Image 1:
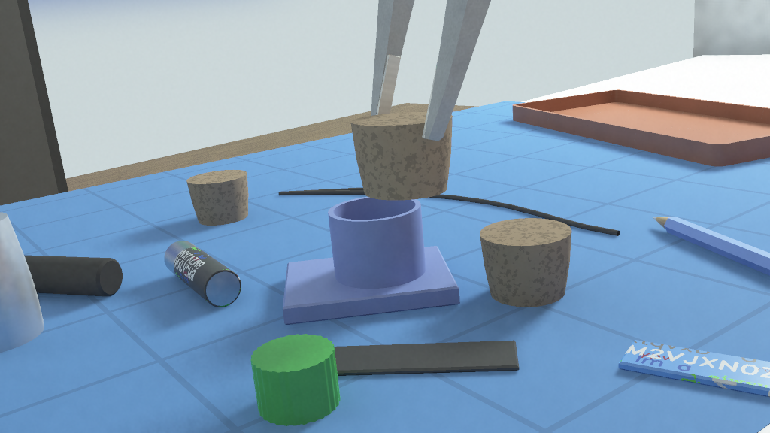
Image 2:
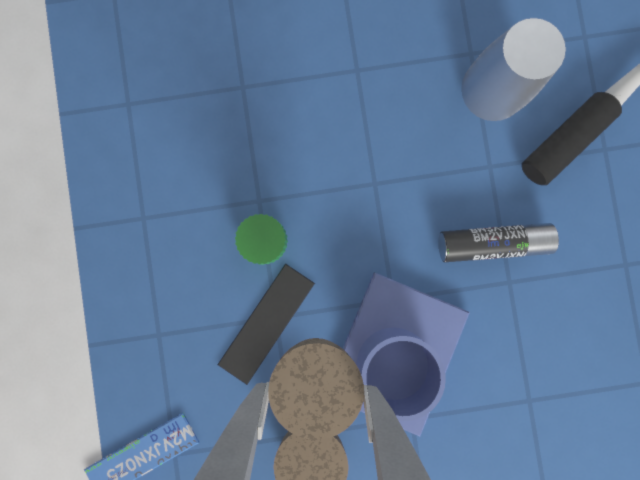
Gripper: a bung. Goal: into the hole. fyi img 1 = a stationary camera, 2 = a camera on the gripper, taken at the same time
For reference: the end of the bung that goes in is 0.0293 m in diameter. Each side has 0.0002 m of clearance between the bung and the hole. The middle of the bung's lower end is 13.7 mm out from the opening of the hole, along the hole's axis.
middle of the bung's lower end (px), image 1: [405, 190]
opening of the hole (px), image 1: [374, 207]
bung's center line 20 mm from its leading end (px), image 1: [401, 126]
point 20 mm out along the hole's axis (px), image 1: [369, 153]
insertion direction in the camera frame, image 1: [0.09, 0.96, 0.28]
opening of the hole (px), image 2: [403, 378]
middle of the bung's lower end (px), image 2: [315, 372]
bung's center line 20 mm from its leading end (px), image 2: [316, 389]
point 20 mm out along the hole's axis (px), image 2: [413, 392]
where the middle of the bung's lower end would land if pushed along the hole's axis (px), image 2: [316, 364]
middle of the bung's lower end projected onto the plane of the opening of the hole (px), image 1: [409, 232]

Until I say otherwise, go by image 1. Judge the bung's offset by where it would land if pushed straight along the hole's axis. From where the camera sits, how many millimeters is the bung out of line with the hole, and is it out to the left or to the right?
10.9 mm, to the right

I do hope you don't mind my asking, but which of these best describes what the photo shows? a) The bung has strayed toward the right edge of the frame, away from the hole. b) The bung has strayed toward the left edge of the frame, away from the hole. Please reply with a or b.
a

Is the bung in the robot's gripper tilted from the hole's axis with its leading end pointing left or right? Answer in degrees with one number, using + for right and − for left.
-1

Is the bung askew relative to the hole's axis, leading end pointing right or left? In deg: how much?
left, 1°

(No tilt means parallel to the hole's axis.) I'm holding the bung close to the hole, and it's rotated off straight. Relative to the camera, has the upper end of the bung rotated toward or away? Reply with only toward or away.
away

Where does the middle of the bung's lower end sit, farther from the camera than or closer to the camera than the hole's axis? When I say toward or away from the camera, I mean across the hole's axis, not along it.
closer

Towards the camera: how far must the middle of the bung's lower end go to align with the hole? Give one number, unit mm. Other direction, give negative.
-33.6
